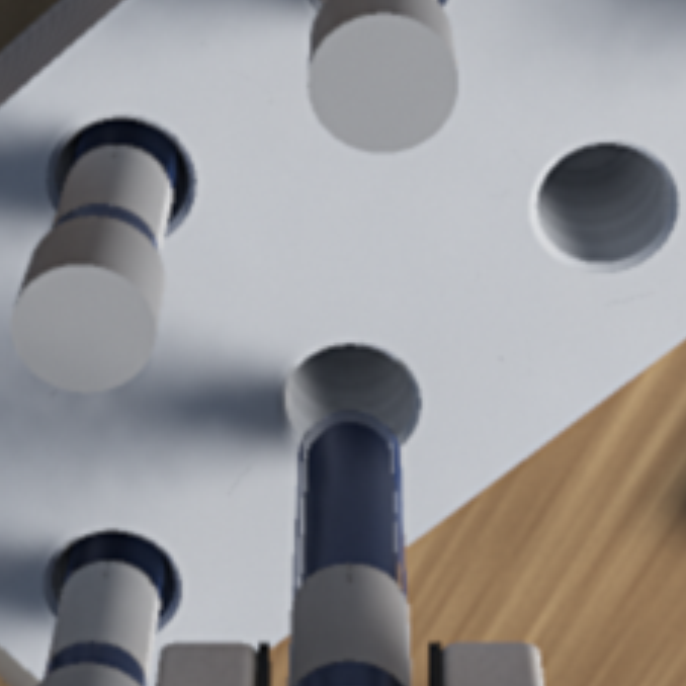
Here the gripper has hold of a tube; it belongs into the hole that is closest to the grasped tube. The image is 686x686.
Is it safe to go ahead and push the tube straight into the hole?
No. Move the tube 1.2 mm toward the camera. Then push it straight in.
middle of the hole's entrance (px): (349, 404)
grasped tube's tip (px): (349, 450)
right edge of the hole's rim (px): (414, 404)
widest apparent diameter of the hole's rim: 129 px
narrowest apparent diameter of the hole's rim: 111 px
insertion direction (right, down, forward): [0.00, -0.31, 0.95]
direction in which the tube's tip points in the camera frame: [0.00, -0.31, 0.95]
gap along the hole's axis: 6.4 mm
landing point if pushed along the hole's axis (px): (349, 414)
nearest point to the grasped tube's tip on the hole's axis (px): (349, 440)
